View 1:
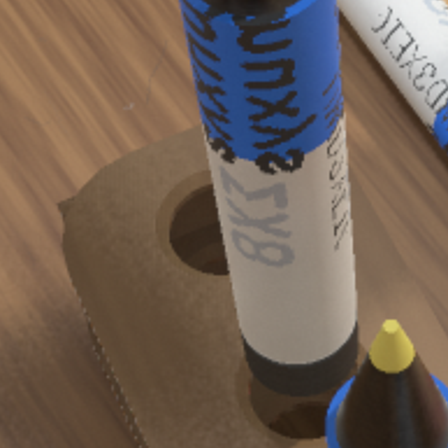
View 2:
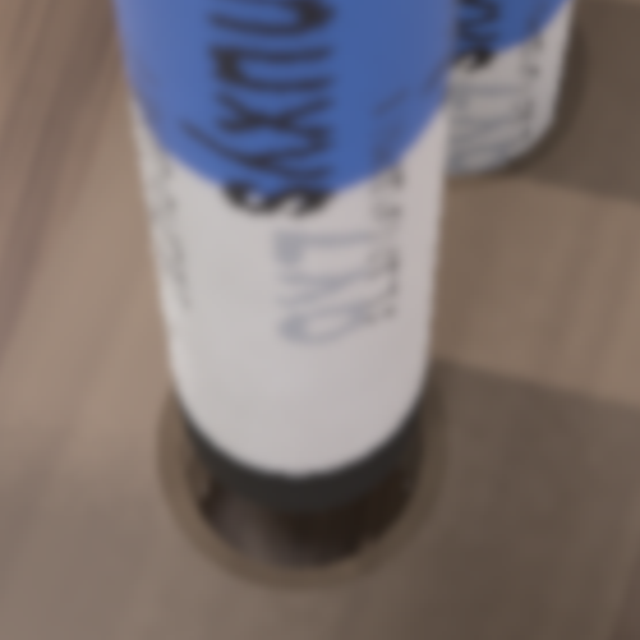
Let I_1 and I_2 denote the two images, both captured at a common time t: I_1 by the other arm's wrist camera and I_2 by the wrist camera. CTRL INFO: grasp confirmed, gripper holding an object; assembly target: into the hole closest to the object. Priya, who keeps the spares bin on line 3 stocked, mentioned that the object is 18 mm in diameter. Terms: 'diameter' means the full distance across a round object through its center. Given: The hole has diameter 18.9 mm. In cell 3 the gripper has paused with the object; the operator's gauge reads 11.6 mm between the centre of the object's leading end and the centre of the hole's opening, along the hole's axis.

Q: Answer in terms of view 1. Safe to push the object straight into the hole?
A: Yes. It's lined up and straight, so slide it straight in.
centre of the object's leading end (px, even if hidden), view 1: (302, 348)
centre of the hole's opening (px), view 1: (305, 383)
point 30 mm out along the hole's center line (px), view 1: (293, 287)
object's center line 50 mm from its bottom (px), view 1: (278, 162)
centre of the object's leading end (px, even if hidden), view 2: (301, 394)
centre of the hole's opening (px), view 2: (303, 441)
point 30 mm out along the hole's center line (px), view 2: (299, 314)
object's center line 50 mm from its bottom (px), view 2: (293, 135)
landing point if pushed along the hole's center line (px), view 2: (303, 439)
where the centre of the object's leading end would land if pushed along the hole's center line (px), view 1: (306, 383)

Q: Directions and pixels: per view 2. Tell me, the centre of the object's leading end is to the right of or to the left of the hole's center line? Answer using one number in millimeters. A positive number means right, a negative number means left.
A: 0
